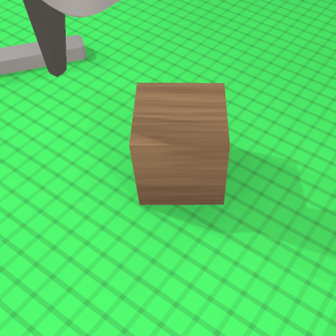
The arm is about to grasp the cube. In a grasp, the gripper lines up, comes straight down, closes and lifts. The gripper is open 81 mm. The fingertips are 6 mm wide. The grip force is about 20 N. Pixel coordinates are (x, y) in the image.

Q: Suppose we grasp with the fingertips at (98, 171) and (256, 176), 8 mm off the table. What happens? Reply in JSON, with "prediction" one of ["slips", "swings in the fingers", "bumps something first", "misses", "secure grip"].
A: {"prediction": "secure grip"}
